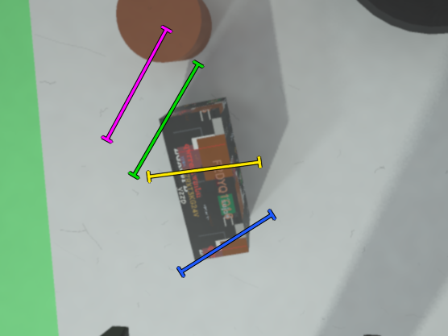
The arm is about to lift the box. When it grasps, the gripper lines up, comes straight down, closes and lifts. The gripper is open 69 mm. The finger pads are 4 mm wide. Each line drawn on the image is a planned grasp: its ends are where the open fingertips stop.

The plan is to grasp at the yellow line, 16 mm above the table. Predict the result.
It's held firmly, and lifts cleanly.
